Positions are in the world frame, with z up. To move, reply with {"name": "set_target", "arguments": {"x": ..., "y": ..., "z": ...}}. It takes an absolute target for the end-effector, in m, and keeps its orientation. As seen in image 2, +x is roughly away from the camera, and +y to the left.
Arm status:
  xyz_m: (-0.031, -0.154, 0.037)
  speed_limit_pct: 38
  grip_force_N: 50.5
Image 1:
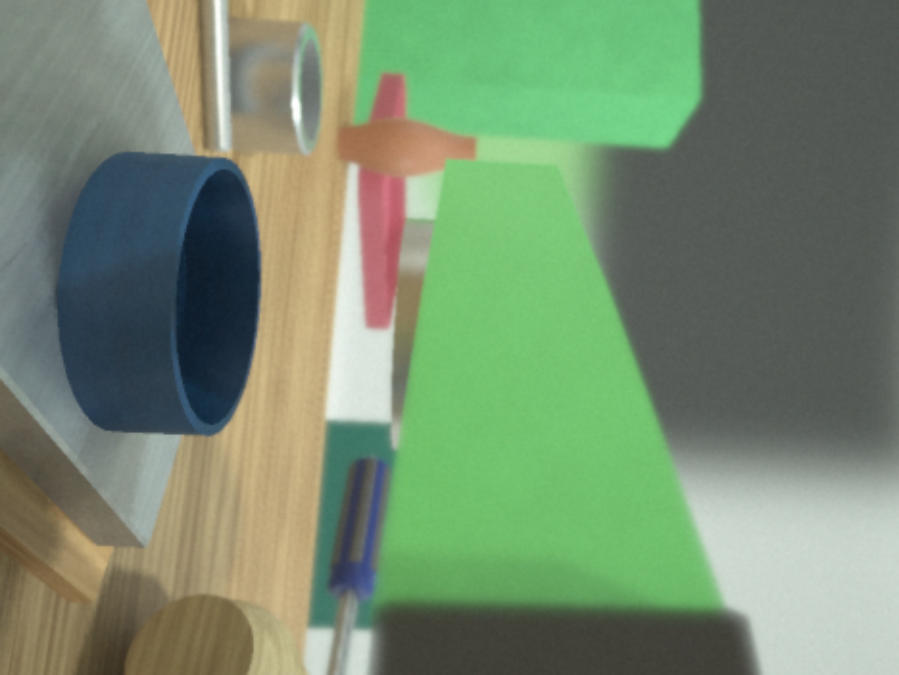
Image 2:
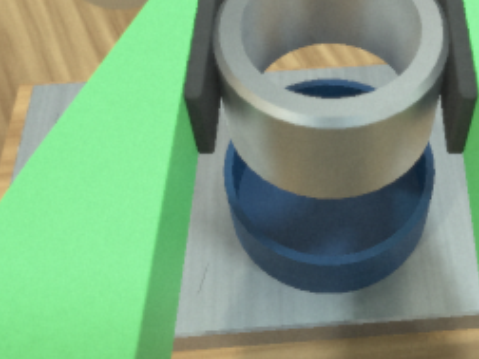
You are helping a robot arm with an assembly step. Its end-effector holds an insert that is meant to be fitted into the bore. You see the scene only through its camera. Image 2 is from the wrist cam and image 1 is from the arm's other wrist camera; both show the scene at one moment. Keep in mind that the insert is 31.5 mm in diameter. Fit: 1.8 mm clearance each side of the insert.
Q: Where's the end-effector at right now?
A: (-0.031, -0.154, 0.037)
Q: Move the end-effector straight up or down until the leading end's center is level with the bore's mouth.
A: {"name": "set_target", "arguments": {"x": -0.031, "y": -0.154, "z": 0.012}}
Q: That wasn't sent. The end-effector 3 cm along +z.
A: {"name": "set_target", "arguments": {"x": -0.031, "y": -0.154, "z": 0.067}}
